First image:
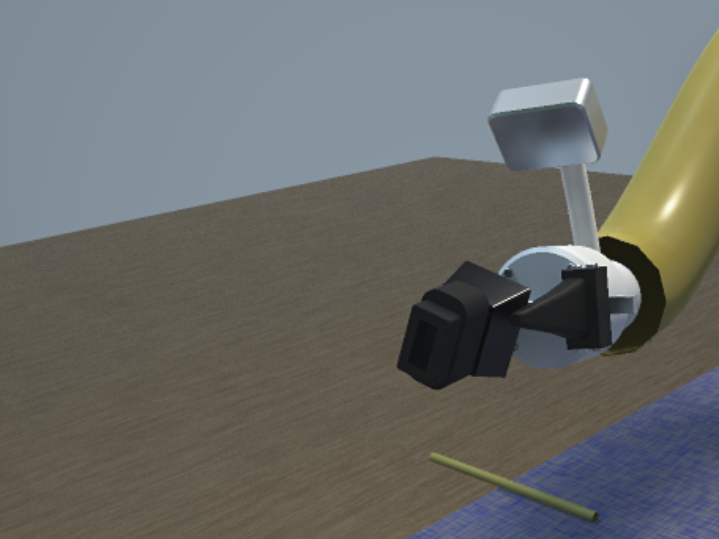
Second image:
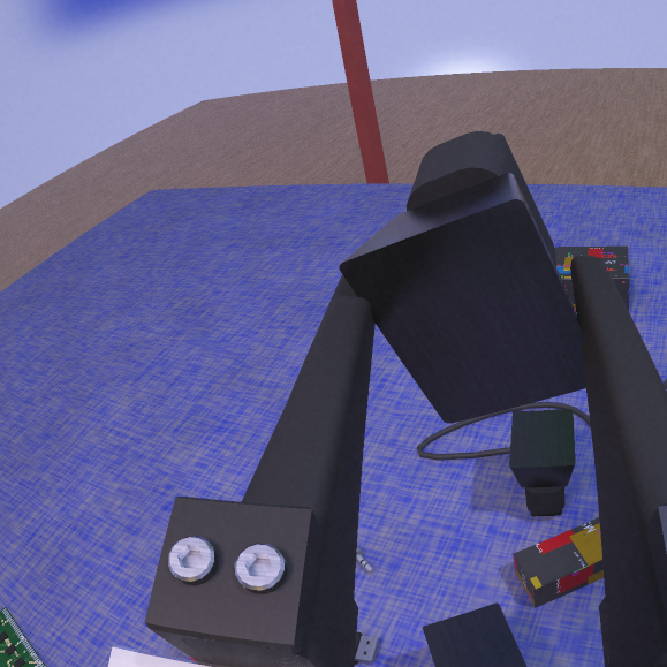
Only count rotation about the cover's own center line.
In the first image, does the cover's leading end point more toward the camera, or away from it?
Toward

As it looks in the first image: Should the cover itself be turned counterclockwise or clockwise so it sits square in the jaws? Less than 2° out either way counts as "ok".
Counterclockwise

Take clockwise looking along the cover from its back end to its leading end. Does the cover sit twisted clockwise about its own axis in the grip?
No

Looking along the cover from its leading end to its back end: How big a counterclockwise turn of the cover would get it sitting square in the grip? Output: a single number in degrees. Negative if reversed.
25
